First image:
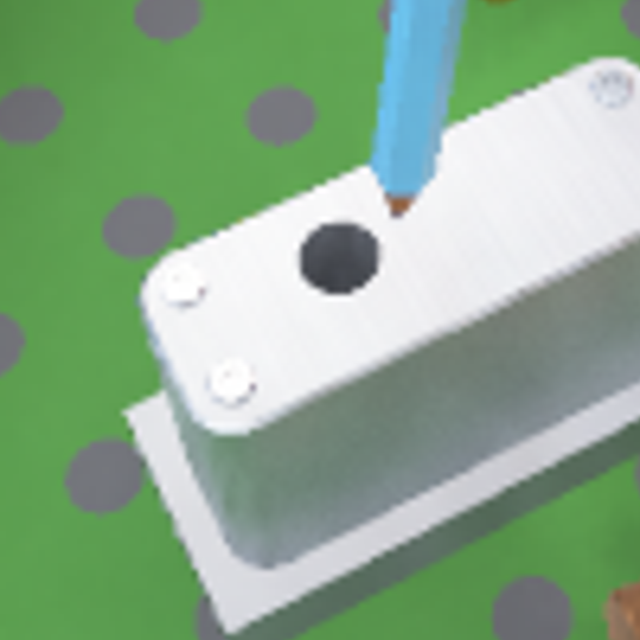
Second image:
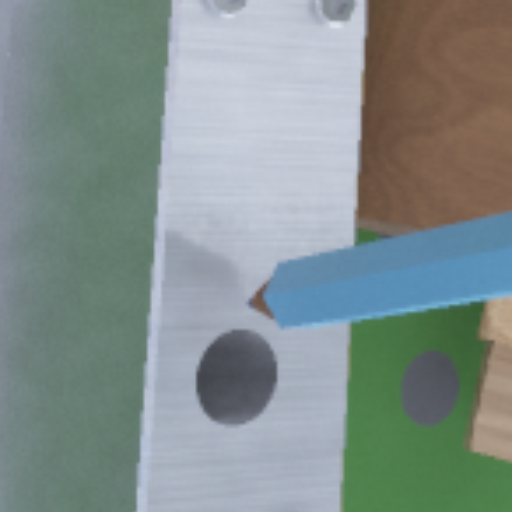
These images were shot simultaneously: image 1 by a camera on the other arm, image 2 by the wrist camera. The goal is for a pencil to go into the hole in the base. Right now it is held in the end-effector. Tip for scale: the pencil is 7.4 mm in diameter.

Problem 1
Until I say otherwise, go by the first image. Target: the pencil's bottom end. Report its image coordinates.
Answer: [396, 219]
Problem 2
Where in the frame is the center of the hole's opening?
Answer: [339, 257]
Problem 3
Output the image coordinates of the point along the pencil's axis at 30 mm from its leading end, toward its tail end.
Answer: [422, 51]
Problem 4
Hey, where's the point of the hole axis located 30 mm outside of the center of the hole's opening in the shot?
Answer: [319, 116]
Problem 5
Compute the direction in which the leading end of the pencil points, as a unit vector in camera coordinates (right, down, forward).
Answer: [-0.15, 0.69, 0.71]
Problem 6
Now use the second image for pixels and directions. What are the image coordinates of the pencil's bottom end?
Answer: [251, 303]
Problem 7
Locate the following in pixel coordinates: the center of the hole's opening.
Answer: [237, 377]
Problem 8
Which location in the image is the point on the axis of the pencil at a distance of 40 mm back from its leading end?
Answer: [477, 260]
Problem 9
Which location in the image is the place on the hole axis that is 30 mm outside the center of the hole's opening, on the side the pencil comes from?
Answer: [406, 414]
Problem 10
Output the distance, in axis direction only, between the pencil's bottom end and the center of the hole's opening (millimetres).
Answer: 2 mm
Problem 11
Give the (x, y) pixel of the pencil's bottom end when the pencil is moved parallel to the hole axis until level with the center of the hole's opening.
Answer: [240, 301]
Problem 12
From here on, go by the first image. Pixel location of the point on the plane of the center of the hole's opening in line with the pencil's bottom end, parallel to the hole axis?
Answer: [397, 228]
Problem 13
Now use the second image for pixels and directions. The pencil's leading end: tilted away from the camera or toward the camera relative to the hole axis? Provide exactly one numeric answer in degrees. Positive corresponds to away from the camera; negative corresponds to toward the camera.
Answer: 4
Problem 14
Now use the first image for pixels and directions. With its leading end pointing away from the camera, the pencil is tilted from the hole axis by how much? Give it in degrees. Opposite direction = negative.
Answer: -5
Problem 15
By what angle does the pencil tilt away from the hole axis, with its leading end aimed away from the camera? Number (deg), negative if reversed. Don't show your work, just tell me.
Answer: -5
